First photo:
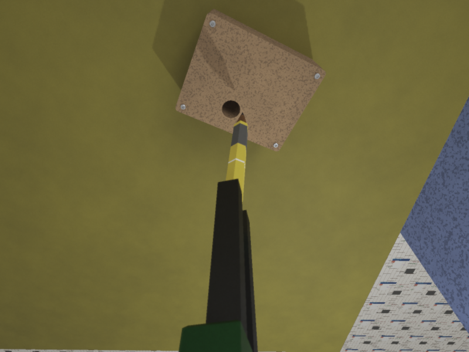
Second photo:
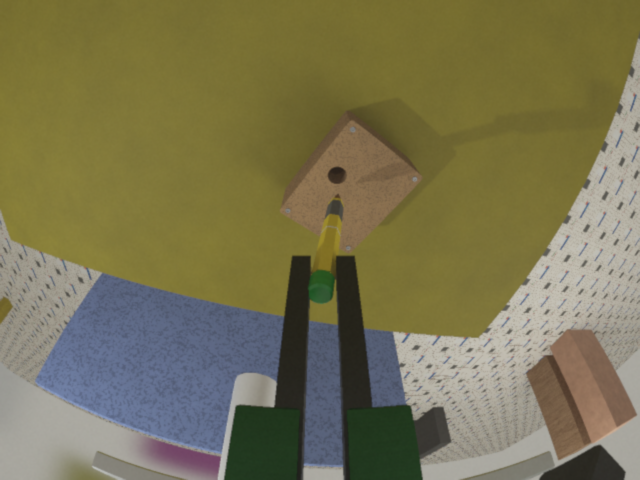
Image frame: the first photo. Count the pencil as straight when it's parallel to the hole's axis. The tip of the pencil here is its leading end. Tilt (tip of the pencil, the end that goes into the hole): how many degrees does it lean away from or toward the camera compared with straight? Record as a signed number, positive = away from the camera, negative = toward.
-7.2°
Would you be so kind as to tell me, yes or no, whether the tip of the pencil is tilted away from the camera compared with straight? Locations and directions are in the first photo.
No
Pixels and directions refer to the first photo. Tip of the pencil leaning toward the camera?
Yes
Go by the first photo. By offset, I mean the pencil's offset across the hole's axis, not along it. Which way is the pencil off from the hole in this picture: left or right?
right
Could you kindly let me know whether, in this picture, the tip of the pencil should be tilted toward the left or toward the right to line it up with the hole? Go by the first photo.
The tip should be tilted toward the left.
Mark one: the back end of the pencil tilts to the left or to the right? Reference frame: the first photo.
left
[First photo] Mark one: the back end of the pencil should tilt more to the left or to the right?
right
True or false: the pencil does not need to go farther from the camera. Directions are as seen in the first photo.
False
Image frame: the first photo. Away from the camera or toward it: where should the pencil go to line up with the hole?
Away from it
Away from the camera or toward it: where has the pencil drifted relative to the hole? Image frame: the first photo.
Toward it
